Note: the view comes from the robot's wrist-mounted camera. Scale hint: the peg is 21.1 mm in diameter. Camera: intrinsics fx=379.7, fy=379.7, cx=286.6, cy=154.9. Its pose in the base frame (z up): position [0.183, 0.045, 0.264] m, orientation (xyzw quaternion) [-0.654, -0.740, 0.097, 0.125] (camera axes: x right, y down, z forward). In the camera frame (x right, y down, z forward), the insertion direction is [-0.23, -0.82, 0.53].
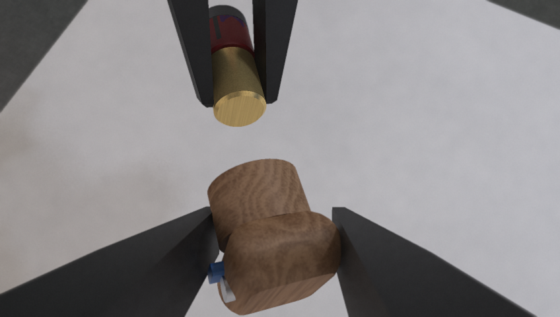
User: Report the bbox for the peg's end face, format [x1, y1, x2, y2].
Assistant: [217, 96, 263, 126]

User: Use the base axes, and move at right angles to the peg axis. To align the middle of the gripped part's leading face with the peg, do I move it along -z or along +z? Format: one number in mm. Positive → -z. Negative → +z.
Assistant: -4

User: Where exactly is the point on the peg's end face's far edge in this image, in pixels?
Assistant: (243, 126)

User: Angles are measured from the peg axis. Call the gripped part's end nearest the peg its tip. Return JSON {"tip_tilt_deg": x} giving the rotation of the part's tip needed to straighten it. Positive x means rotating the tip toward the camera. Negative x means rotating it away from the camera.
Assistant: {"tip_tilt_deg": -3}

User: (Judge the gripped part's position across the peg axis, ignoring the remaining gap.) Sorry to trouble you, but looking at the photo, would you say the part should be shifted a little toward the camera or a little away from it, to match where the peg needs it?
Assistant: toward

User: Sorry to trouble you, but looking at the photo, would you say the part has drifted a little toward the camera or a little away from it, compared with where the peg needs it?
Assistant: away

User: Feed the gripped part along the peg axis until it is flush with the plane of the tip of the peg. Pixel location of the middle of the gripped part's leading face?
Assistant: (238, 118)

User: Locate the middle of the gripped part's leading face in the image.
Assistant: (252, 183)

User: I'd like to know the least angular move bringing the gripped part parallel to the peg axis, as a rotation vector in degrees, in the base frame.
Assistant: [2, -2, -3]

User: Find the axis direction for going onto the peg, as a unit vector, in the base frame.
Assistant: [-0.91, -0.32, -0.27]

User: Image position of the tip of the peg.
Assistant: (240, 112)

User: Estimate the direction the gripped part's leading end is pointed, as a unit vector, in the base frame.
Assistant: [-0.90, -0.38, -0.22]

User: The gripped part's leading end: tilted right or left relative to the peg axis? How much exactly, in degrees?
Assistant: 3° left

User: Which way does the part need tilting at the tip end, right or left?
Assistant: Right
